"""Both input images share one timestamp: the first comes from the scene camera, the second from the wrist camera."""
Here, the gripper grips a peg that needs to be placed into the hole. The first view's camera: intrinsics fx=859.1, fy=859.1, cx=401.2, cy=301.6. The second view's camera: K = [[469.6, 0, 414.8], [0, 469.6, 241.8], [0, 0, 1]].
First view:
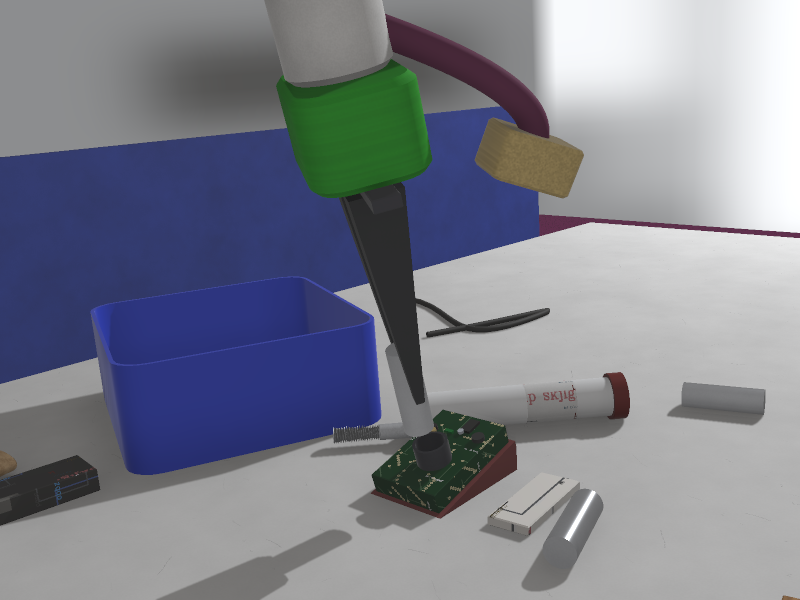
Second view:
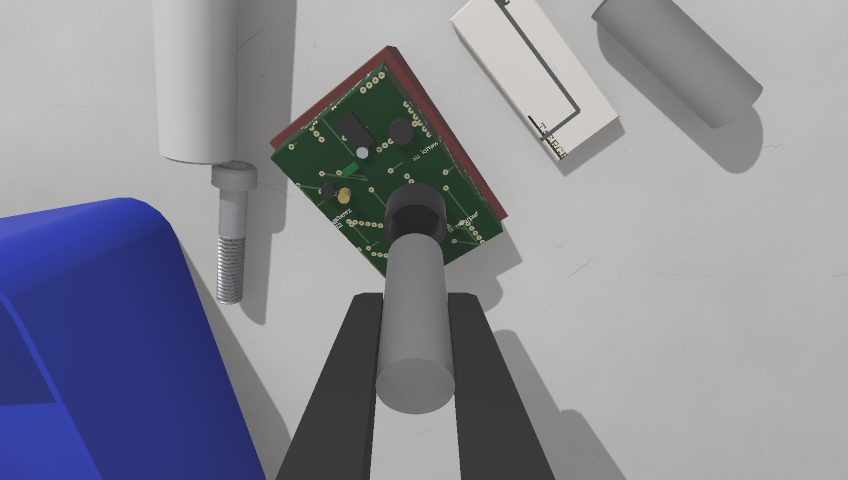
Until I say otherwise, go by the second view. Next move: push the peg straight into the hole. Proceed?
No. Shift the peg 3 mm closer to the camera. Then slide it straight in.
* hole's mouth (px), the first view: (429,442)
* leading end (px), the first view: (419,427)
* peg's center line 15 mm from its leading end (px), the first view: (413,403)
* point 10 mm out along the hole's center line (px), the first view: (425,426)
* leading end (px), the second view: (415,257)
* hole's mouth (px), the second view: (415,227)
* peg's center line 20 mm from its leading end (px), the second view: (415,300)
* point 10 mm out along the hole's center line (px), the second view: (414,245)
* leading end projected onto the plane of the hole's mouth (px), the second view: (416,237)
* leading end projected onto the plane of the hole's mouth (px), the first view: (423,444)
